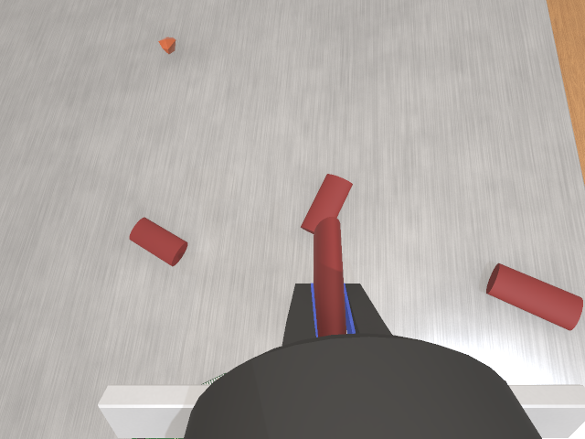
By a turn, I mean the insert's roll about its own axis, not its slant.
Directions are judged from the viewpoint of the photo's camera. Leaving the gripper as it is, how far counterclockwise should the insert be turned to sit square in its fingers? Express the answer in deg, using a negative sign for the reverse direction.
7
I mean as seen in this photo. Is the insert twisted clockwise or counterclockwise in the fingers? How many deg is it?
Clockwise, 7 degrees
